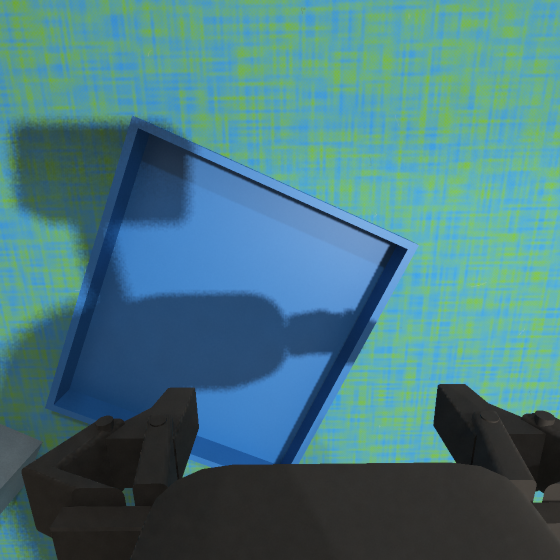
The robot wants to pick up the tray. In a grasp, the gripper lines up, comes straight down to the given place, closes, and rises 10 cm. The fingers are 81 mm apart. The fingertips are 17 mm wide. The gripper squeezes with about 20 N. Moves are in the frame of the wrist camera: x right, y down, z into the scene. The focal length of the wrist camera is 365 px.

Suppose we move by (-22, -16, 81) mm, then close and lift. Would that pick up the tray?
No.

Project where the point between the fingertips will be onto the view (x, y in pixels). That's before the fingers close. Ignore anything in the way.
(262, 328)

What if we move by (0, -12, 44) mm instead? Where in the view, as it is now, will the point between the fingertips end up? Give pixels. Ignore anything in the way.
(306, 348)

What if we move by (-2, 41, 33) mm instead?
(304, 476)
